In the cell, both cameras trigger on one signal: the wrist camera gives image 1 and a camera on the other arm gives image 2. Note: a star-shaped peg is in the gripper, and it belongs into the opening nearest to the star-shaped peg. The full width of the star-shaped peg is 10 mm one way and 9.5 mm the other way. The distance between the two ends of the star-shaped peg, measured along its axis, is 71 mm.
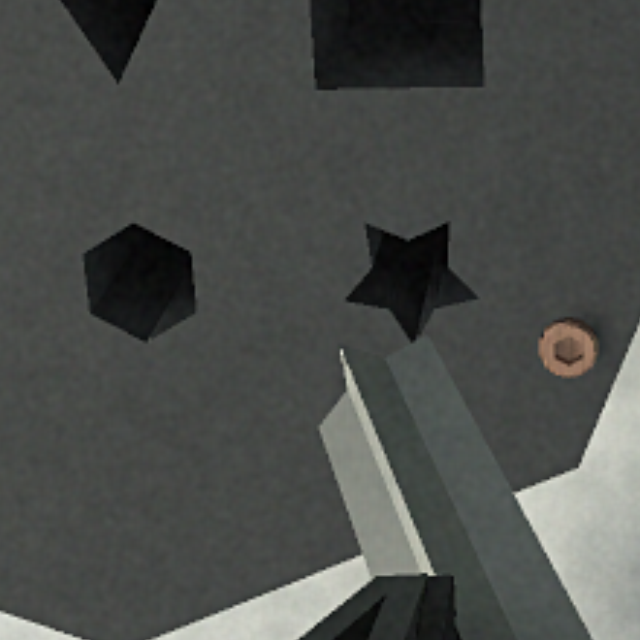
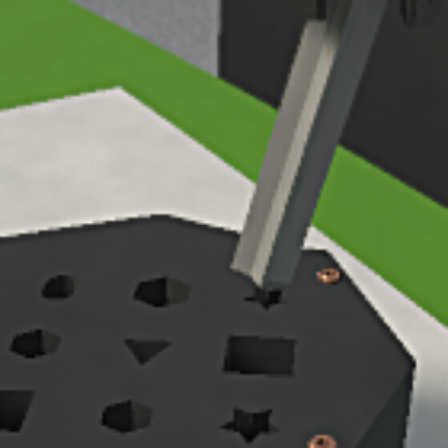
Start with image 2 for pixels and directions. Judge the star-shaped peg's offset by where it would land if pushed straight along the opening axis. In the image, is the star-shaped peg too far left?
No

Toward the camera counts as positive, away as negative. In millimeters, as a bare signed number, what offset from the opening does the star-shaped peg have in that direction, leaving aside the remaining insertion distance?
-0.9

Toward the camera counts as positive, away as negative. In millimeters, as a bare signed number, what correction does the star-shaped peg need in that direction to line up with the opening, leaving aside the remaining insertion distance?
0.9

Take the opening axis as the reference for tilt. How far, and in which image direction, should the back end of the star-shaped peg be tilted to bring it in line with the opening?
13.3° to the left
